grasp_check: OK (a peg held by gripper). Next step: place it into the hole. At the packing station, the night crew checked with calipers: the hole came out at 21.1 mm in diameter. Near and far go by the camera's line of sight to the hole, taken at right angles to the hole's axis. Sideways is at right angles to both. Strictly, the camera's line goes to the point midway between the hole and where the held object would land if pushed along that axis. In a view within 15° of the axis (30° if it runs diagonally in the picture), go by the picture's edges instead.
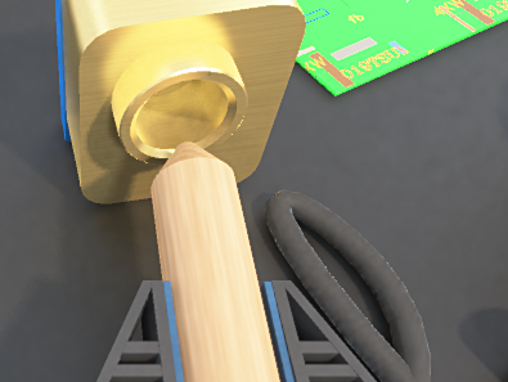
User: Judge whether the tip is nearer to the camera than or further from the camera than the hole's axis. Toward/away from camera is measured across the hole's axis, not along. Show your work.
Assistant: Tip at [185, 148], hole at [183, 121]
Gap along the axis ≈ 3.8 mm
Pushed straight in, it lands at [181, 136]
Its miss has a component of 13.6 px further from the camera
Scale that way ≈ 2.89 px/mm
Offset = 13.6 / 2.89 = 4.7 mm
So: further
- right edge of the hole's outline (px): [229, 103]
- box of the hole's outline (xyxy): [137, 84, 229, 153]
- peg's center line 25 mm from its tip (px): [201, 238]
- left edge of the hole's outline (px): [138, 138]
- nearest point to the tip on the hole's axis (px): [187, 133]
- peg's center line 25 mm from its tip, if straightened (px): [215, 236]
